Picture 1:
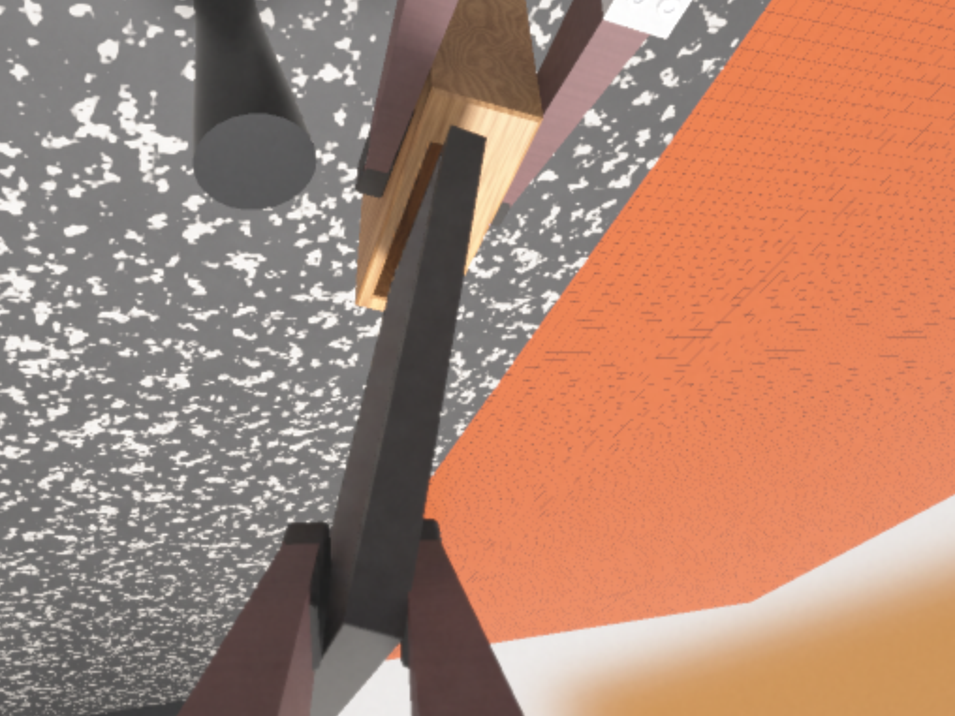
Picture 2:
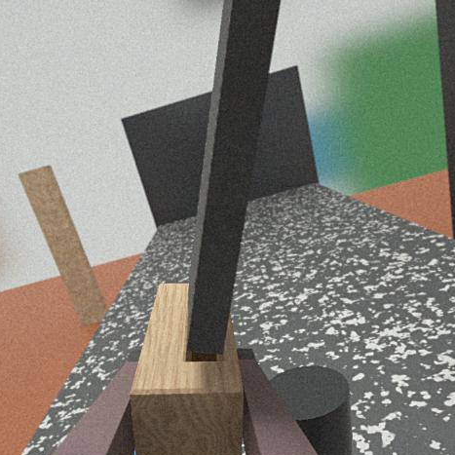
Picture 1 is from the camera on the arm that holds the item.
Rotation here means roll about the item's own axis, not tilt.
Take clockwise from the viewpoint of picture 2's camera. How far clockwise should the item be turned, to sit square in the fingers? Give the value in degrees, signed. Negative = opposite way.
-15
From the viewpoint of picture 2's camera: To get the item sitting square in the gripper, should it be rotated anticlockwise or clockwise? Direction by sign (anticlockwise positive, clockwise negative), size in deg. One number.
15
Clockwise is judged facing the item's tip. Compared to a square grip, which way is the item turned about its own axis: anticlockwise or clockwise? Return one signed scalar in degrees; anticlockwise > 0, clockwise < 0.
15
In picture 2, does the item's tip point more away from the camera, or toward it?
away
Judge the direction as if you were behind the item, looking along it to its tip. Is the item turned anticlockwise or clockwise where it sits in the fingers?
clockwise
